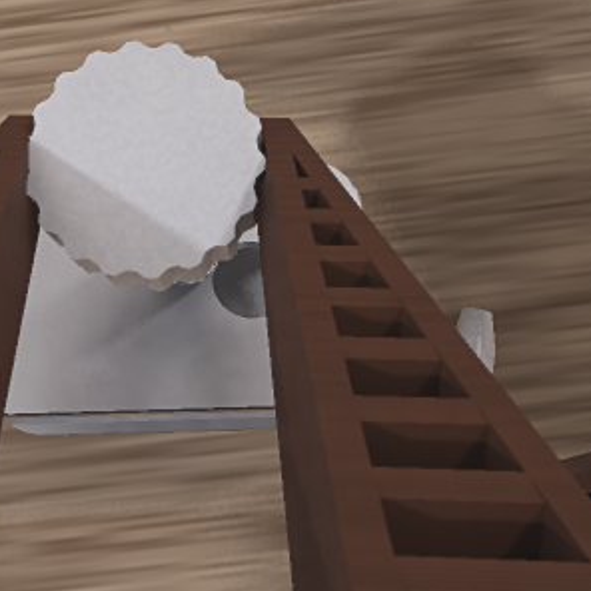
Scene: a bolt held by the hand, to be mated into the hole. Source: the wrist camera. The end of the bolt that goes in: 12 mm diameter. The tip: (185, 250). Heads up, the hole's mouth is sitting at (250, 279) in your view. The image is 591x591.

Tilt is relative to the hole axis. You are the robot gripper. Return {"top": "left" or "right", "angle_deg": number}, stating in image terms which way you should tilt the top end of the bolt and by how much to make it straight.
{"top": "right", "angle_deg": 3}

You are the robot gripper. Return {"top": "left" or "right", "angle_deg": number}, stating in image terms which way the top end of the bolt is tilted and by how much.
{"top": "left", "angle_deg": 3}

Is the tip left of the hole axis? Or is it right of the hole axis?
Left

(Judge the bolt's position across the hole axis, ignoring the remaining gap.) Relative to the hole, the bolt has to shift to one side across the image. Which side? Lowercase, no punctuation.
right

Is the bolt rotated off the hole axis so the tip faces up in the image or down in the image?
Up

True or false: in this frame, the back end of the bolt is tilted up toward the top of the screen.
False

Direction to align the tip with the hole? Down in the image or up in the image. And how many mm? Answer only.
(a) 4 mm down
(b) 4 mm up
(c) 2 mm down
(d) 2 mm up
a

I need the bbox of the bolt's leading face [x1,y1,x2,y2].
[152, 217, 219, 284]

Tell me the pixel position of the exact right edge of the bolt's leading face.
(219, 249)

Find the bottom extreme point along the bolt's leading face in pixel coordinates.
(186, 284)

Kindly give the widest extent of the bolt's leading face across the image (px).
67 px

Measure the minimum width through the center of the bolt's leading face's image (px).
67 px

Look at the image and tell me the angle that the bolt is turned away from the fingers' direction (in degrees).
41°

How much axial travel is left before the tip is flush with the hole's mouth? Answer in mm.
Unclear when looking along the axis: probably 0 to 20 mm. A side view would settle it.

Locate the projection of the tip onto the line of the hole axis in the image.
(251, 275)

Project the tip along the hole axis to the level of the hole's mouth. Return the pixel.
(185, 255)

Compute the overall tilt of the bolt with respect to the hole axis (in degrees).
4°
